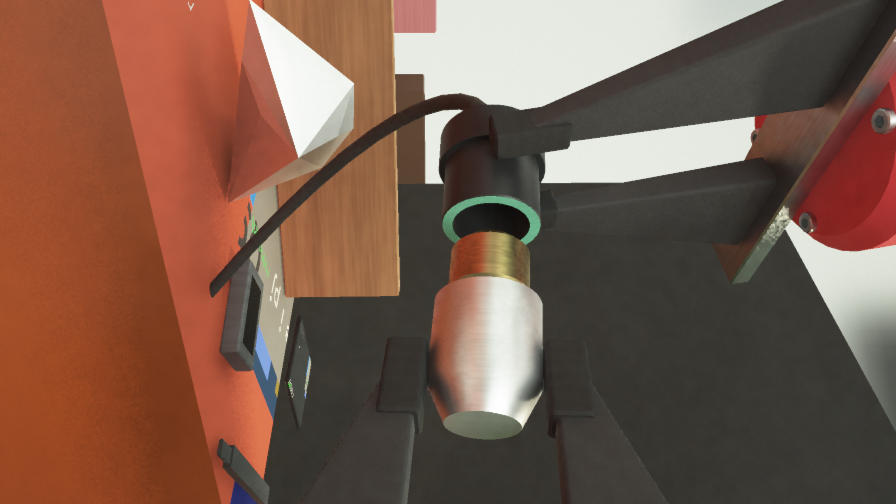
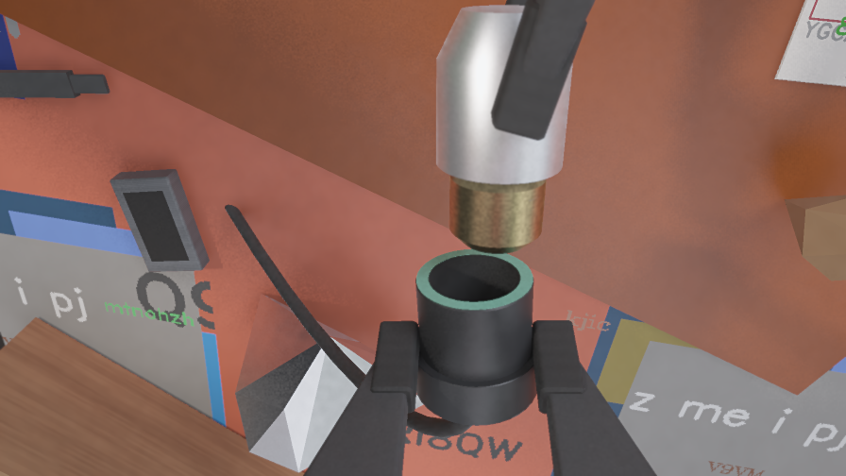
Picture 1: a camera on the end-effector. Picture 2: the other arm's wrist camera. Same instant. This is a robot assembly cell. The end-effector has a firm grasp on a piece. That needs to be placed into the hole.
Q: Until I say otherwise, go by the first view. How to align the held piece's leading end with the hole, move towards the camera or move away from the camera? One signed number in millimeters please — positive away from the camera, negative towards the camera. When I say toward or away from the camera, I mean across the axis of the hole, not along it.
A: 3.6
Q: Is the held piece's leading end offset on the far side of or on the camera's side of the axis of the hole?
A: camera's side
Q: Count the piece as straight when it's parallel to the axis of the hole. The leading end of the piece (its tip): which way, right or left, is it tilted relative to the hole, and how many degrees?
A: Right, 2°
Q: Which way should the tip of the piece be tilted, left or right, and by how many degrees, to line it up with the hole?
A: Left, 2 degrees
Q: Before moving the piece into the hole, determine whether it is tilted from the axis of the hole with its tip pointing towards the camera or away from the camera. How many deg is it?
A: away, 3°
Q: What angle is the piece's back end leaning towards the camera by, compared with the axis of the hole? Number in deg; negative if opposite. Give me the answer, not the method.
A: 3
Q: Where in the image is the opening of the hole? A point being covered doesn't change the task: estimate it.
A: x=491, y=226
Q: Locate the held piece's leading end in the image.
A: x=491, y=246
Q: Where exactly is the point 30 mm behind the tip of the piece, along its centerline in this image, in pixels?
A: x=484, y=385
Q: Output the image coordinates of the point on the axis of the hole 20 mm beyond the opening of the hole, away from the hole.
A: x=490, y=309
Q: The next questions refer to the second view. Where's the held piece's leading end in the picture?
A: x=494, y=239
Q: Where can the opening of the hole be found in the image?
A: x=474, y=276
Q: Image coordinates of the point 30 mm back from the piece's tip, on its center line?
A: x=503, y=60
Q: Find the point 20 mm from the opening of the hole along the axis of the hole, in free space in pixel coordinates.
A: x=472, y=171
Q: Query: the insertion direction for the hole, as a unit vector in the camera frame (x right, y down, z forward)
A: [0.05, 0.89, 0.46]
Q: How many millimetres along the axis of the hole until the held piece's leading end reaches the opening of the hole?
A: 7.5 mm
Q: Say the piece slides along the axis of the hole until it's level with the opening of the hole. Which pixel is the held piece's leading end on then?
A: x=494, y=276
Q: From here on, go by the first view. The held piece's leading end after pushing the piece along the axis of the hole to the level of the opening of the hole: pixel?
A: x=491, y=216
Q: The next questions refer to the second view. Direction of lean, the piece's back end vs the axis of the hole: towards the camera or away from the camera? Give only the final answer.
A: away
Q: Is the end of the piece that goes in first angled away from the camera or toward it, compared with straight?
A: toward
